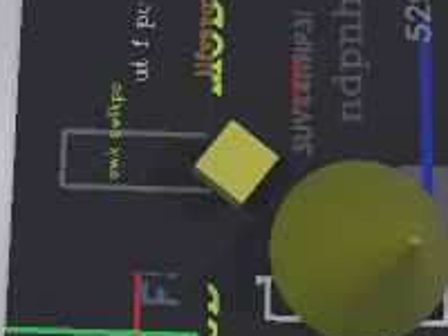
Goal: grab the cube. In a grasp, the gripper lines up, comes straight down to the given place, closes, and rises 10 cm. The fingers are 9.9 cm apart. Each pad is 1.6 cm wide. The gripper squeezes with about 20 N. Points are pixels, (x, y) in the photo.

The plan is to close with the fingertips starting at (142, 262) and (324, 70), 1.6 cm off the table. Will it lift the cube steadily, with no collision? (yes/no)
yes
